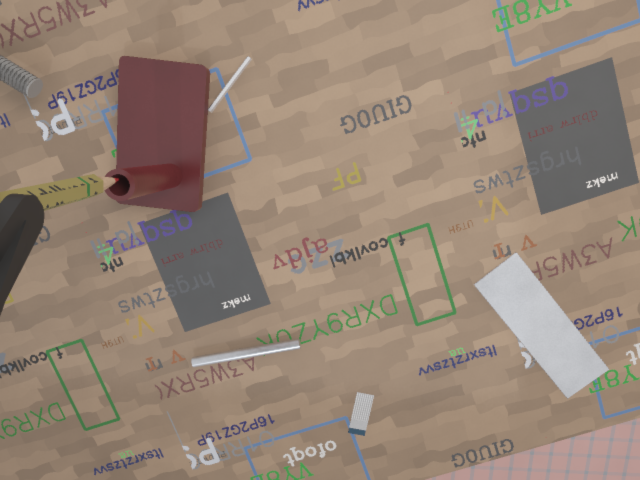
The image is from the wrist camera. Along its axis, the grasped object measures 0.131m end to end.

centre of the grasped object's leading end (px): [117, 179]
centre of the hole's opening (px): [118, 185]
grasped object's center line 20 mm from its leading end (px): [94, 185]
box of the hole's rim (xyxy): [108, 174, 129, 196]
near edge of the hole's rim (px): [129, 183]
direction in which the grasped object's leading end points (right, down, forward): [0.02, -0.23, 0.97]
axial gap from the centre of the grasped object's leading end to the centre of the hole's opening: 1 mm
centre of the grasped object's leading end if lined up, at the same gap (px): [117, 185]
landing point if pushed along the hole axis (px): [118, 179]

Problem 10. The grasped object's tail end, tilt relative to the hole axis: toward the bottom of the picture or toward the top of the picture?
down

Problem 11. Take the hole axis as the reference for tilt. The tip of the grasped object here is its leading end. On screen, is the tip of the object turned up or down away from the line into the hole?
up

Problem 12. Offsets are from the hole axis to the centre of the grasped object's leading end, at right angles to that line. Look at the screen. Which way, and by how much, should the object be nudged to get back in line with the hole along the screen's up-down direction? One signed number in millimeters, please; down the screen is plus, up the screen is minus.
+2 mm

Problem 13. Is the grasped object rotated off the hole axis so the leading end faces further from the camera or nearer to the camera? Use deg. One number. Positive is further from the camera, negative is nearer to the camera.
-1

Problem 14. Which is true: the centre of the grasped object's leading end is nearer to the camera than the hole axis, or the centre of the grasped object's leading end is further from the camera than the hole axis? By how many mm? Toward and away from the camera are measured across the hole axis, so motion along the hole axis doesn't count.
1 mm nearer
